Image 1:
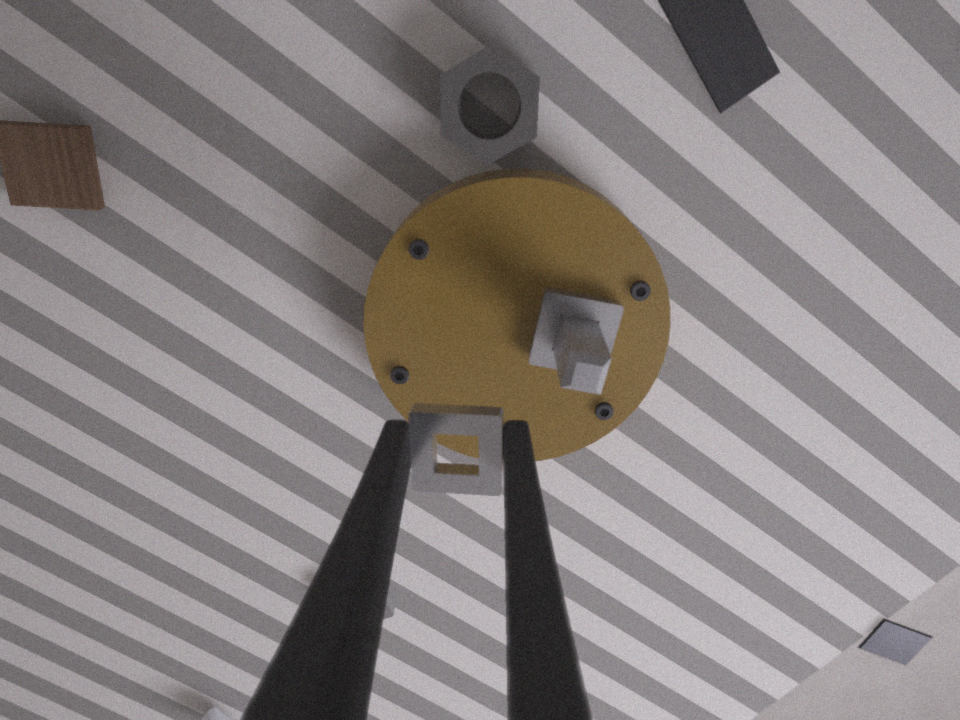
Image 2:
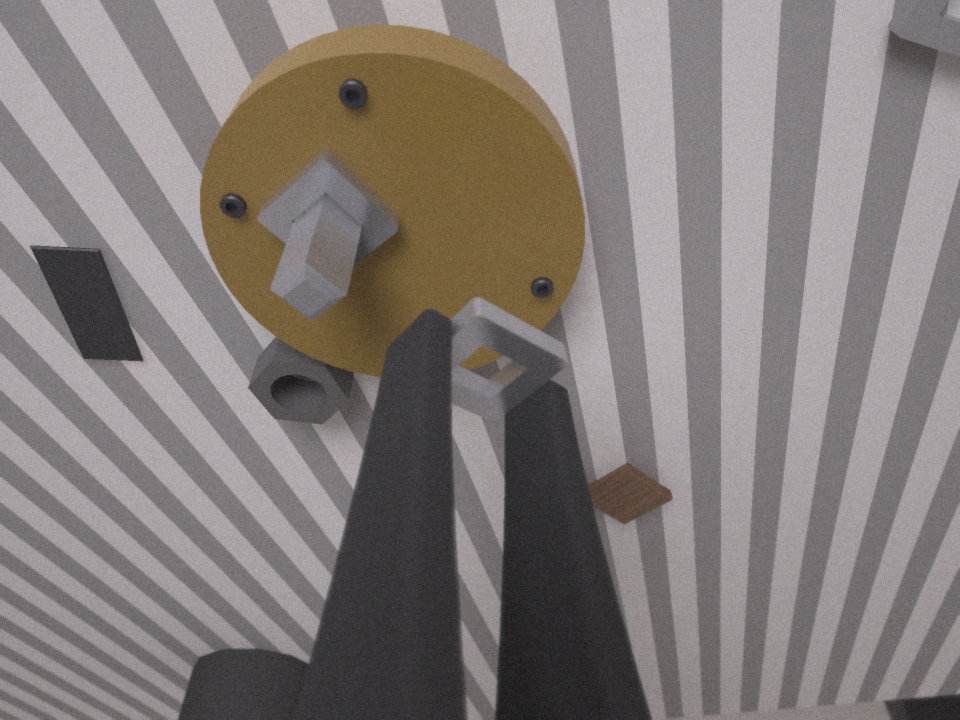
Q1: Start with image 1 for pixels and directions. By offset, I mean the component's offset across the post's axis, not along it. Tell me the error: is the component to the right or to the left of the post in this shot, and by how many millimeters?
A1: To the left, 33.5 millimeters
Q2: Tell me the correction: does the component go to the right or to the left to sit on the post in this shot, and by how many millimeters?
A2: To the right, 33.5 millimeters
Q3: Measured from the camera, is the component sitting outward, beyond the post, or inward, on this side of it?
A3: Outward
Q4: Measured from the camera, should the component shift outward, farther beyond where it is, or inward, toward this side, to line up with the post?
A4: Inward
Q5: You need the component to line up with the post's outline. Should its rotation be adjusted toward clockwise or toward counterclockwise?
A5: It should be adjusted toward clockwise.
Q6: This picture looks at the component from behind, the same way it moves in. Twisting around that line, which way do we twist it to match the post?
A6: Clockwise.
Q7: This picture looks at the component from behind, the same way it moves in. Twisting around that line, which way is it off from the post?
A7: Counterclockwise.
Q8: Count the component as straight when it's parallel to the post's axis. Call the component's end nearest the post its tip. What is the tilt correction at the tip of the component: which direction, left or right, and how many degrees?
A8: Left, 5°
